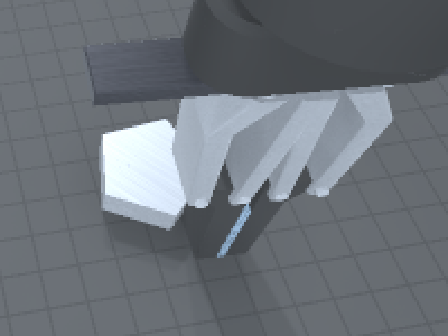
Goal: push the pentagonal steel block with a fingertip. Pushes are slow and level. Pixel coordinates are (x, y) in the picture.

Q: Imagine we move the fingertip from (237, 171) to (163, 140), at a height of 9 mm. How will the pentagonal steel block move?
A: It slides, and turns counterclockwise by about 40° (seen from above).
